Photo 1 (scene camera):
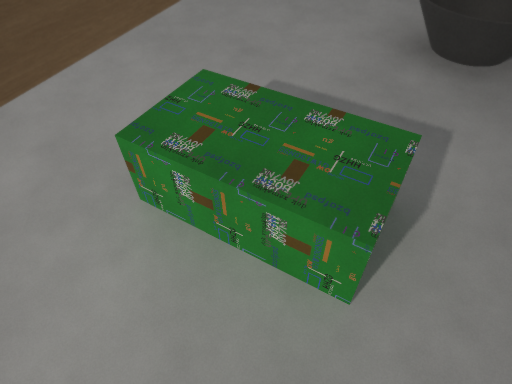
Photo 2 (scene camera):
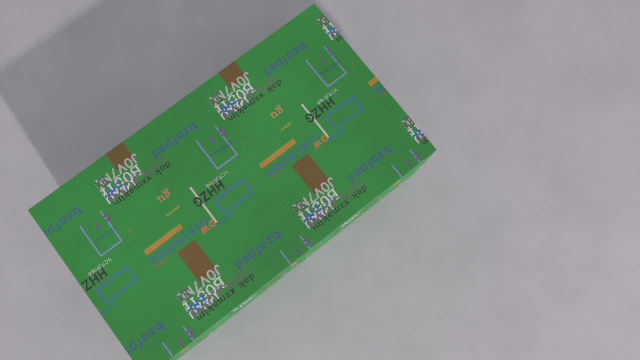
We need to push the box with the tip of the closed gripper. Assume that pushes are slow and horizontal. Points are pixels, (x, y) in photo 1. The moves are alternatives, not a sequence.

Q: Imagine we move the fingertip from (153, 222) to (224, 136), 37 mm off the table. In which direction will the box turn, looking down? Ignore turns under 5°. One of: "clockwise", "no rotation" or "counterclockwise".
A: clockwise

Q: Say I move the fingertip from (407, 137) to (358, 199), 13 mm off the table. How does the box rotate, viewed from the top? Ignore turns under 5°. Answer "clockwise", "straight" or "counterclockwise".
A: clockwise

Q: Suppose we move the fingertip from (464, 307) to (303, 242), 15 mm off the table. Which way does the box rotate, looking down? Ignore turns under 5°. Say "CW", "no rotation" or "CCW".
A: CW

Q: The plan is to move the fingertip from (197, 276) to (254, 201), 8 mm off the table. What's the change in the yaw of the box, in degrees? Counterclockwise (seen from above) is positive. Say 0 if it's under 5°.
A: 0

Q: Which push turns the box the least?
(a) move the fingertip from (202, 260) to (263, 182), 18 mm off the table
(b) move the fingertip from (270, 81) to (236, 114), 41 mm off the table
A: (a)

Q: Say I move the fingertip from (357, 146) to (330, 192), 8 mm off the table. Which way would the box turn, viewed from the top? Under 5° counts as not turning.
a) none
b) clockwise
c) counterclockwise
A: b

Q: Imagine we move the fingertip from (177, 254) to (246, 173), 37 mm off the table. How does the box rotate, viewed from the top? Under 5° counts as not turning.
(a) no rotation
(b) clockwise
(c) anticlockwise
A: a

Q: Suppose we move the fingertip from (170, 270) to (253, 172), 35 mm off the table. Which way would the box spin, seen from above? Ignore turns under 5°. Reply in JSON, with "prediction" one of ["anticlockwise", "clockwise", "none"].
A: {"prediction": "none"}

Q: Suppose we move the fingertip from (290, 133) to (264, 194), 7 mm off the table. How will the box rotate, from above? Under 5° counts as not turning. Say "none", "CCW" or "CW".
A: none

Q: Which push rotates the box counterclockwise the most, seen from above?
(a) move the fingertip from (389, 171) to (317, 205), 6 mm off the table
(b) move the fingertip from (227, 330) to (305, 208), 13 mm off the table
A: (b)
